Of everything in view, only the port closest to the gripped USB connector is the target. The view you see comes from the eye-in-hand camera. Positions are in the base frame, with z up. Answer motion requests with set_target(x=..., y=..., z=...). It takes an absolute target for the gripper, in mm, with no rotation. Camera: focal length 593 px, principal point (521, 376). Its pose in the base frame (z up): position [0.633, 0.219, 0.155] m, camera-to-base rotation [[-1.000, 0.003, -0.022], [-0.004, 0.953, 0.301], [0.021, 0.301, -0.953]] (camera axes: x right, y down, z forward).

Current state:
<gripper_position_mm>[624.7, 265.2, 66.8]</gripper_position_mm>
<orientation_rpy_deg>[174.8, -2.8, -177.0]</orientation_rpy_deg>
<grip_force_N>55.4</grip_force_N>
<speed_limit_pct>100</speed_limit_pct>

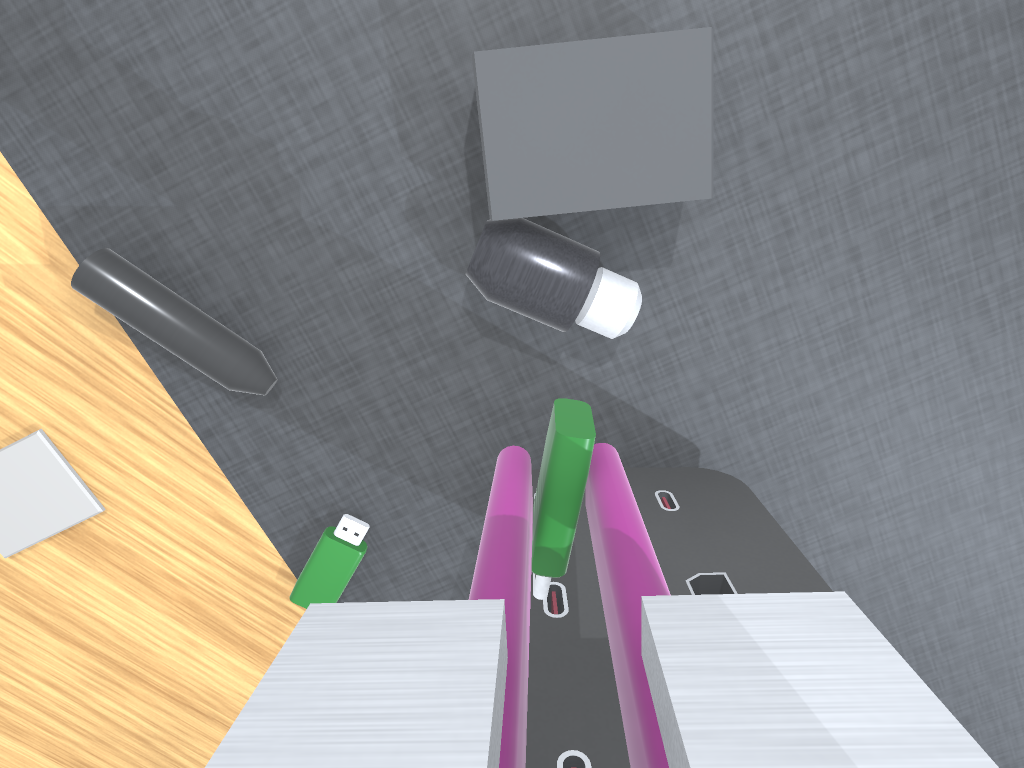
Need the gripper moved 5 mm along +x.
set_target(x=629.7, y=265.2, z=66.8)

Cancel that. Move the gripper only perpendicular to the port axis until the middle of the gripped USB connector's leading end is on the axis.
set_target(x=621.2, y=265.2, z=57.1)
